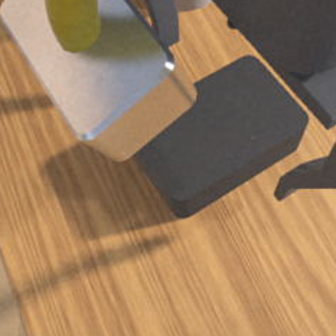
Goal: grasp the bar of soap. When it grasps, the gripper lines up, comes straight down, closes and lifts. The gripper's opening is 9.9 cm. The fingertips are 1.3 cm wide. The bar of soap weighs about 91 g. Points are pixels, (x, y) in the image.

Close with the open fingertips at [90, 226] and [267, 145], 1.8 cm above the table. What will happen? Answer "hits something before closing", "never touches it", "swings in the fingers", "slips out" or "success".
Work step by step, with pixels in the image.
Way in: a finger hits the bar of soap at [263, 128].
Answer: hits something before closing
